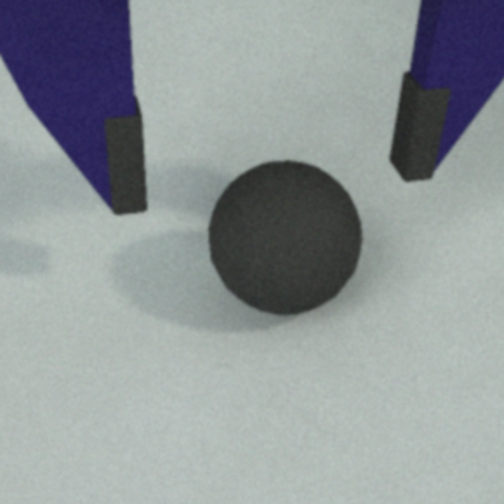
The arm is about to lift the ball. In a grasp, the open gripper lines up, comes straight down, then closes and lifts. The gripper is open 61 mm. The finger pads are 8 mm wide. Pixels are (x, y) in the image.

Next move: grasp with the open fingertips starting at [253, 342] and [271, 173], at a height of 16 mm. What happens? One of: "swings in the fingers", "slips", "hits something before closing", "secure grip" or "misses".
secure grip
